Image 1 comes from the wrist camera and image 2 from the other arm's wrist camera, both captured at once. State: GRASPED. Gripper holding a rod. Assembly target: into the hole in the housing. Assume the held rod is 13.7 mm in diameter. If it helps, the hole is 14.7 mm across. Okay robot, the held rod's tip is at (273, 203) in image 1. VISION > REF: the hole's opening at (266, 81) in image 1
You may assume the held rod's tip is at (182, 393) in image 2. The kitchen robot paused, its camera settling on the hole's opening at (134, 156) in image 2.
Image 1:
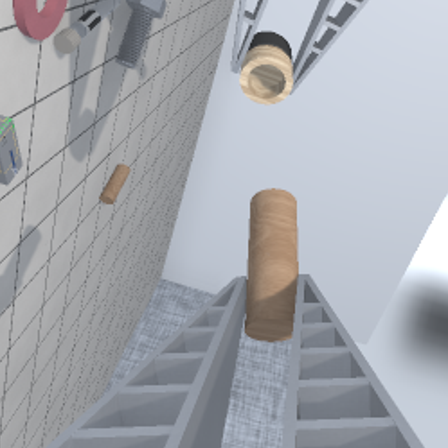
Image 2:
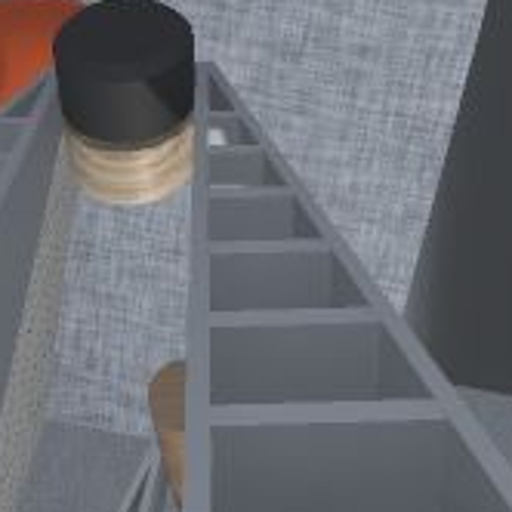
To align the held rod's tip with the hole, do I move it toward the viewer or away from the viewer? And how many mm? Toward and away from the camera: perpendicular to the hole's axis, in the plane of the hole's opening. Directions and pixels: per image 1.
4.3 mm toward
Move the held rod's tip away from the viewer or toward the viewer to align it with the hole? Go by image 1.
toward
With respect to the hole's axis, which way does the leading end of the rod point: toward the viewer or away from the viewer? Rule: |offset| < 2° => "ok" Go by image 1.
toward
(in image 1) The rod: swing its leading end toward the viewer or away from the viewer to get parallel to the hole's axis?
away
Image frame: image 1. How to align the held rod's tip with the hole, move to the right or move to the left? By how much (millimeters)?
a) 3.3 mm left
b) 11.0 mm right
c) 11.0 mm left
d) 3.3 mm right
a
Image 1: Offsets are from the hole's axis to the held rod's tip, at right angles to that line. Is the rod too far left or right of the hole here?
right
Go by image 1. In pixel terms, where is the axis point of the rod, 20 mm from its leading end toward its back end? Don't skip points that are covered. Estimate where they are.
(273, 260)
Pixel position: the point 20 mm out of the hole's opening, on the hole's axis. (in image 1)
(265, 110)
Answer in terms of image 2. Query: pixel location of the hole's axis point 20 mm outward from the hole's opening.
(143, 247)
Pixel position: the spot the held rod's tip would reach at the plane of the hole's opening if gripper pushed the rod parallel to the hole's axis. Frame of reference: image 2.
(164, 142)
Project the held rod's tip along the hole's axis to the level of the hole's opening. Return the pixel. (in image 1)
(274, 92)
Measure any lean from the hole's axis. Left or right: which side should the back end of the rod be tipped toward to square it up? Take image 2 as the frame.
Left
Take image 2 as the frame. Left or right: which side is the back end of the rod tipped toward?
Right
